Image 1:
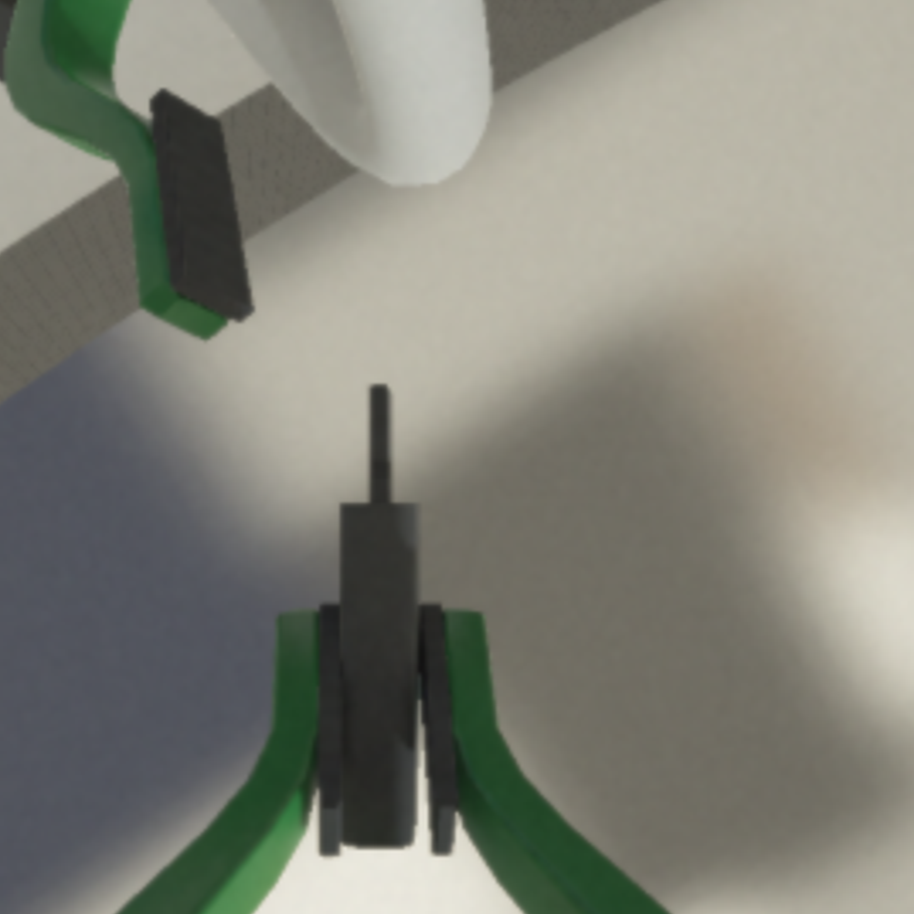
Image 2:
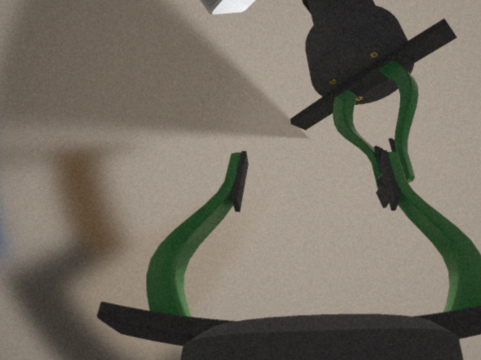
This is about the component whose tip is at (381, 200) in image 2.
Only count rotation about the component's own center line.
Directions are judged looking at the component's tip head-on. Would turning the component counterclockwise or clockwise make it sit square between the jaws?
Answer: counterclockwise

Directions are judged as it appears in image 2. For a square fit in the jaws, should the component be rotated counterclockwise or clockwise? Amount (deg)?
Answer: counterclockwise, 6°

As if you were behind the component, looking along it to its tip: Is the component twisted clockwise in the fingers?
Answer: no
